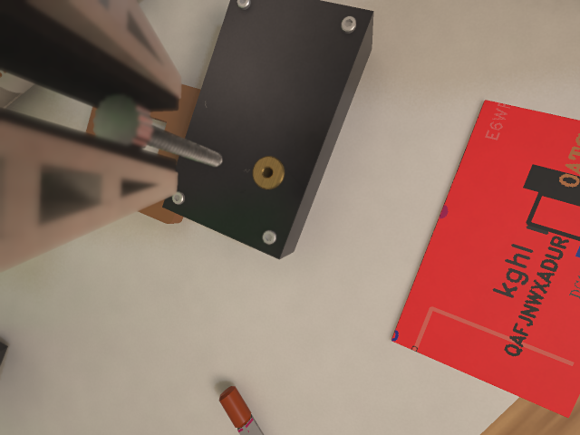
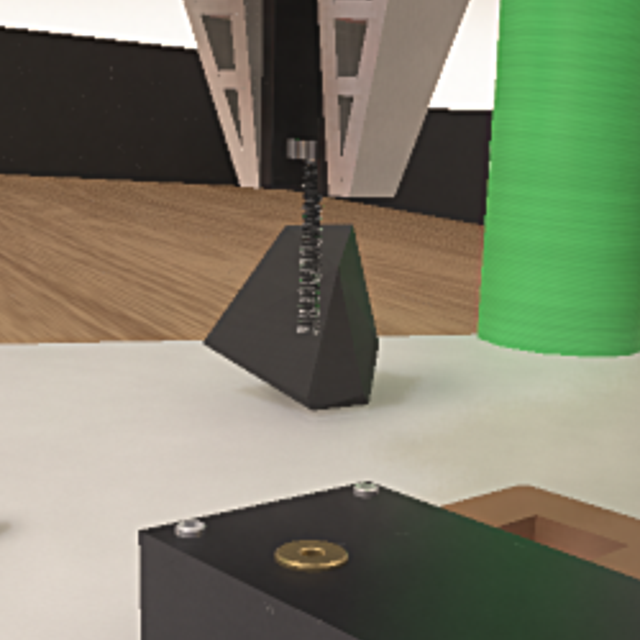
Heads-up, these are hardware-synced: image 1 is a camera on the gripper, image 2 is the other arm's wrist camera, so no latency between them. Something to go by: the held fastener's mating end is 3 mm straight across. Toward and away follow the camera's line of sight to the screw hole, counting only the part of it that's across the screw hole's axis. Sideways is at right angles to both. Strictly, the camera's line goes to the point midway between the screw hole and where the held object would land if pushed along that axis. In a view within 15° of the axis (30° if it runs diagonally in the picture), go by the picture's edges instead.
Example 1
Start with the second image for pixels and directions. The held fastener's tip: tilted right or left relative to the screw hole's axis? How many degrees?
0 deg
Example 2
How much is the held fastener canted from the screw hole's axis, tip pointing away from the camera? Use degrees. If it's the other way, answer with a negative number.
0
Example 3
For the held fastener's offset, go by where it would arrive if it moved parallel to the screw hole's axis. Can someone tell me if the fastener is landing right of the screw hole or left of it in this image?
It's landing left of it.
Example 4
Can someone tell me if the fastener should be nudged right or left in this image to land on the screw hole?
It should be nudged right.
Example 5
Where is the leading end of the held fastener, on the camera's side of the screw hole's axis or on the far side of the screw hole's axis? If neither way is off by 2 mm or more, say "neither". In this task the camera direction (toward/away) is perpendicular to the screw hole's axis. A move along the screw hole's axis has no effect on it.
neither
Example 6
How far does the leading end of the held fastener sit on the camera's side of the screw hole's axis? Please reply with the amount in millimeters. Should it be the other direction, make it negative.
-1
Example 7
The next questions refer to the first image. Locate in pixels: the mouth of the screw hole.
[267, 172]
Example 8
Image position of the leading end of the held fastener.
[216, 159]
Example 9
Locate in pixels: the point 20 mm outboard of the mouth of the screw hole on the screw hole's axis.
[241, 160]
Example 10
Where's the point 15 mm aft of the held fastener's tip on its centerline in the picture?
[168, 142]
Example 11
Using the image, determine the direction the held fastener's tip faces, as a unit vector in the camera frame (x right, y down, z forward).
[0.25, -0.01, 0.97]
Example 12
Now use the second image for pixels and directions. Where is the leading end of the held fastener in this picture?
[308, 332]
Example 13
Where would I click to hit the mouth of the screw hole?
[311, 551]
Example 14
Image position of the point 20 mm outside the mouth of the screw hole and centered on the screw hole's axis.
[316, 417]
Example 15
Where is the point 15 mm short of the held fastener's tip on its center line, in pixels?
[311, 219]
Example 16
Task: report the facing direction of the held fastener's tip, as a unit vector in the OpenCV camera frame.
[-0.07, 0.95, 0.32]
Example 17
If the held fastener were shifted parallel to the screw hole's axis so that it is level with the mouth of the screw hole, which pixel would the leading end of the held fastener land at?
[302, 548]
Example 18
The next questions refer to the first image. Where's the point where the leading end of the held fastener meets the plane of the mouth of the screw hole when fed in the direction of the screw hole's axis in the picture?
[266, 178]
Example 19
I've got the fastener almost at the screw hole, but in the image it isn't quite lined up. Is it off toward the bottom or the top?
bottom
